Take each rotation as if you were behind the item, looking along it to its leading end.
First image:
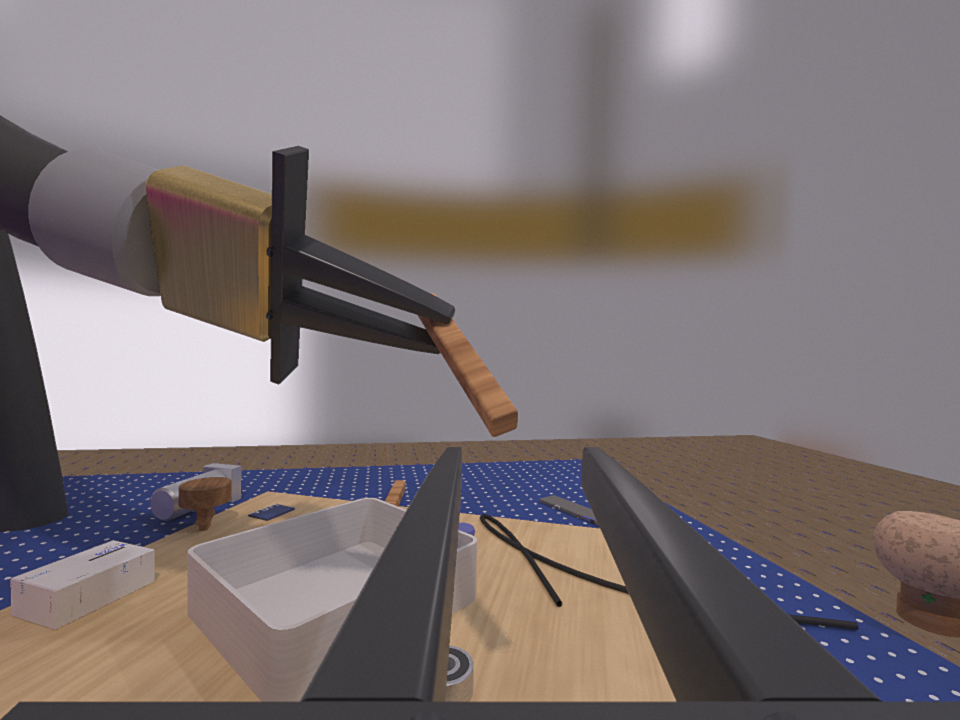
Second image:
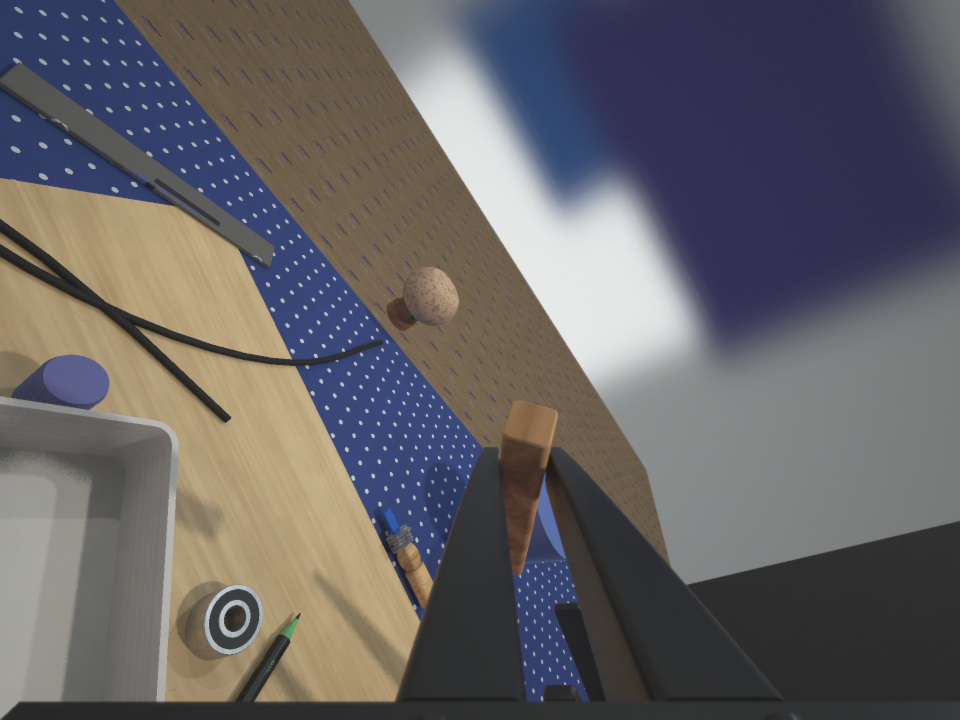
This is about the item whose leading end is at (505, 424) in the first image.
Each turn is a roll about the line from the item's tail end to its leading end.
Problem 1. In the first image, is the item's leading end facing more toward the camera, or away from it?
toward
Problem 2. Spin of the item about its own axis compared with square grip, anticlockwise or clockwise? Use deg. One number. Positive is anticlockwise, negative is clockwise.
-18
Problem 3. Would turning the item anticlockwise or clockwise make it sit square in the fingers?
anticlockwise
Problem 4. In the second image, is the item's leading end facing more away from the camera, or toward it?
away
